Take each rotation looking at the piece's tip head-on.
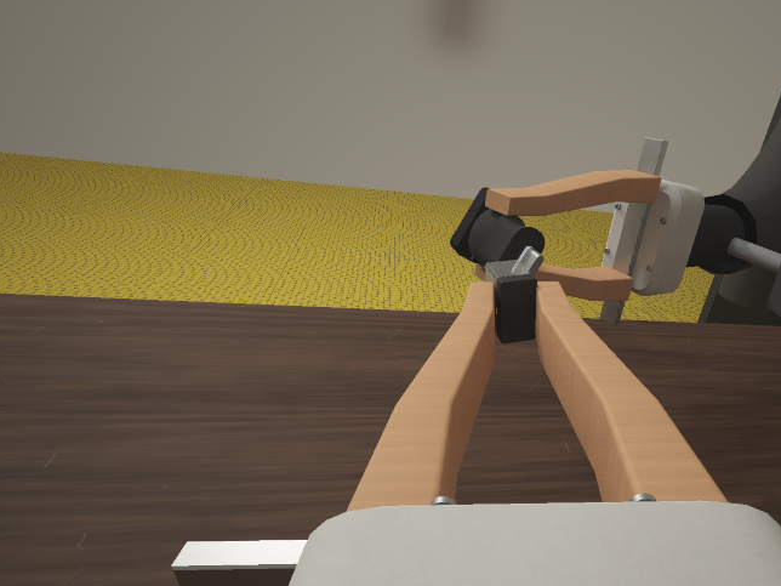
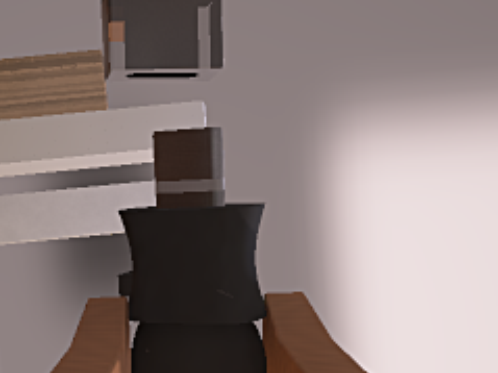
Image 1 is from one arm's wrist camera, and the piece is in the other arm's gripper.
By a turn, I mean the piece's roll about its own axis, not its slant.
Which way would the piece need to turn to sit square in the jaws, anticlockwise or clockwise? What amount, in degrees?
Anticlockwise, 24°
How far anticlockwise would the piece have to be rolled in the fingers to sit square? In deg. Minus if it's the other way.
24
